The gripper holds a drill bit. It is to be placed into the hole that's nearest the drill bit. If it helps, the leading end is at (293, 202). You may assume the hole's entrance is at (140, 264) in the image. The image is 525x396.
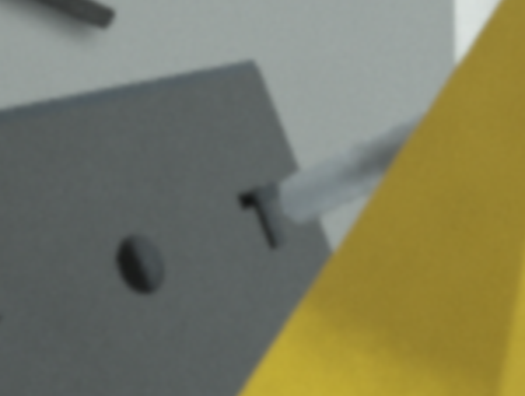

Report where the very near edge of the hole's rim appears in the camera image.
(119, 273)
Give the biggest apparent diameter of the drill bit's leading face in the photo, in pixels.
39 px
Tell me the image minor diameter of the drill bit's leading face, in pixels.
26 px
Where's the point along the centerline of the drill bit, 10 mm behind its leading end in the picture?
(375, 162)
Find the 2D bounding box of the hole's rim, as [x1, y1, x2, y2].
[116, 234, 164, 294]
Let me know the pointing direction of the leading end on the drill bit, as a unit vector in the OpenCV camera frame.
[-0.81, 0.39, 0.44]
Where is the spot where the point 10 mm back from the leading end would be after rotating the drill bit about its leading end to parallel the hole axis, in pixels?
(379, 165)
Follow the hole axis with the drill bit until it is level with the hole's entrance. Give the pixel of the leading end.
(162, 258)
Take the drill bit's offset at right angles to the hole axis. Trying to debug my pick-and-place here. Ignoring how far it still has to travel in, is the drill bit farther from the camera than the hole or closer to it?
Farther
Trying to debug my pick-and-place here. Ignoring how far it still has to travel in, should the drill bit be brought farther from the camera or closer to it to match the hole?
Closer
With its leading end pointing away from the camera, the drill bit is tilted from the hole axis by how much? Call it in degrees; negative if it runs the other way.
2
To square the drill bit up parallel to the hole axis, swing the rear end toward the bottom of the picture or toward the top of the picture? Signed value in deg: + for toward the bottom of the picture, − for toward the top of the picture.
2
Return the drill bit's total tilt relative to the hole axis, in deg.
3°
